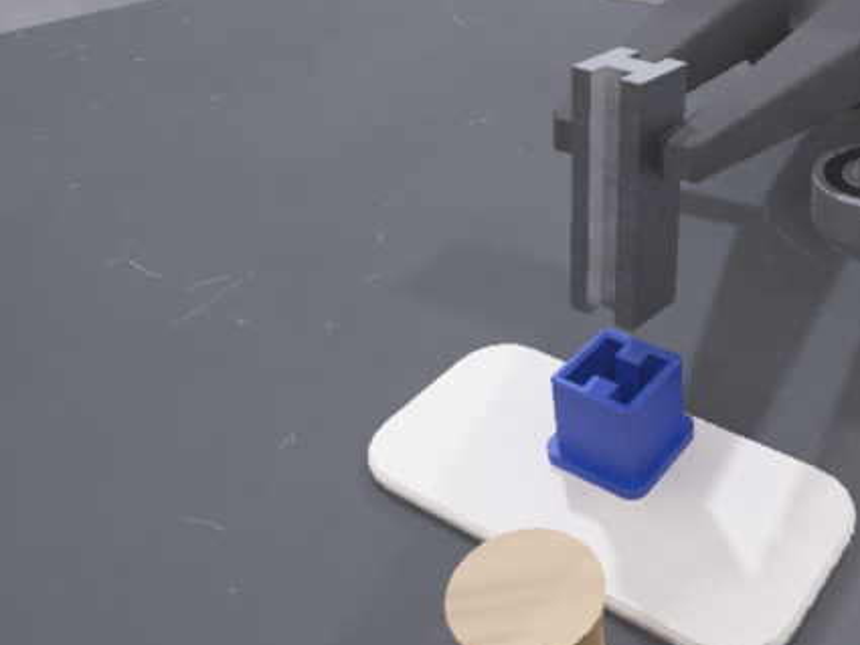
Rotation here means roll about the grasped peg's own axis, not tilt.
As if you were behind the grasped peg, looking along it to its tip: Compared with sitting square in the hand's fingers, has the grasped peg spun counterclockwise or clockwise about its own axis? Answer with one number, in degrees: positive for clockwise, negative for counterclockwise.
8
